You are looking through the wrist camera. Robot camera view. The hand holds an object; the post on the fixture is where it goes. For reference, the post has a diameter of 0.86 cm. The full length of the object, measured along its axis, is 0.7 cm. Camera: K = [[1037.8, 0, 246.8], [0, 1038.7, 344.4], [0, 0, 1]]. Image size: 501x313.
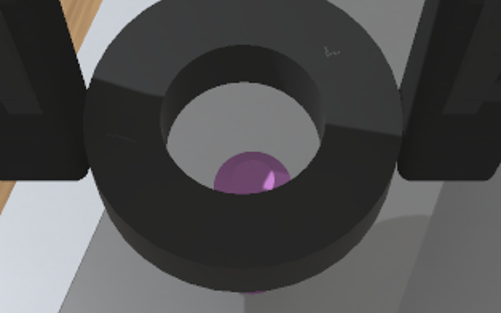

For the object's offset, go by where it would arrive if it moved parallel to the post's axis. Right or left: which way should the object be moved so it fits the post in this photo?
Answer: right
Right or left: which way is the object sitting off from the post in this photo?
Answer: left
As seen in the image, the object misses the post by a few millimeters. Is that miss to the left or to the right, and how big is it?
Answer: To the left, 1.0 mm
